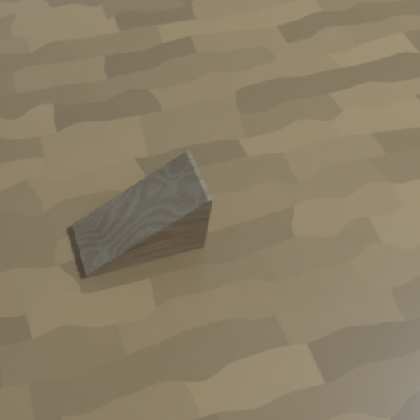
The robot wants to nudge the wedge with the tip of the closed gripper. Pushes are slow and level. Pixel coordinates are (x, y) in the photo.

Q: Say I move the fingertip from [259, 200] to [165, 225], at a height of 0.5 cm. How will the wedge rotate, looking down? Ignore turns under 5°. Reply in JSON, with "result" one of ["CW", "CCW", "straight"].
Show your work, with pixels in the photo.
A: In the photo, it goes mostly left.
The center of mass is at [154, 217]. Projected to the push's height, it's at [154, 227].
The push's line passes through the center of mass.
Pushing left, through the center of mass, slides it with almost no turn.
Answer: {"result": "straight"}
